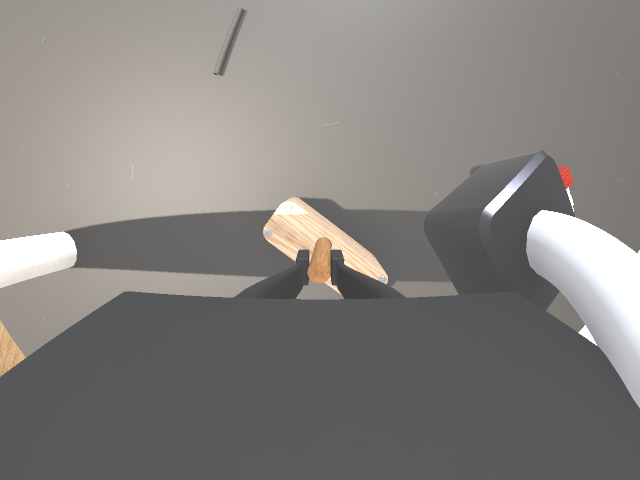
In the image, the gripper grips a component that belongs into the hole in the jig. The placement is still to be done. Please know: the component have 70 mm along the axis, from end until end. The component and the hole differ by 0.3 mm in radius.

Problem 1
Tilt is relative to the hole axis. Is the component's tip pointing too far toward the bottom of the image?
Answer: Yes

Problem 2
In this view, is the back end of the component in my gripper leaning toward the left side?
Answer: Yes

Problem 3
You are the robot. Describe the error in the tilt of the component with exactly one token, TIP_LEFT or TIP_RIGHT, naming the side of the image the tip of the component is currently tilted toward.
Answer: TIP_RIGHT
